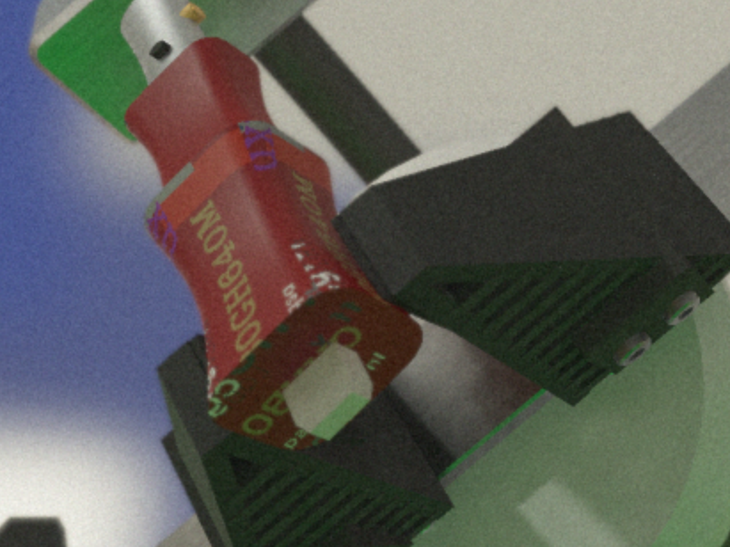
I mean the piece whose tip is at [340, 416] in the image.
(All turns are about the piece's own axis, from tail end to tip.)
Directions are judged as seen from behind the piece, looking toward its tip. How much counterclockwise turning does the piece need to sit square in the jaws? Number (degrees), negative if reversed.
5.1
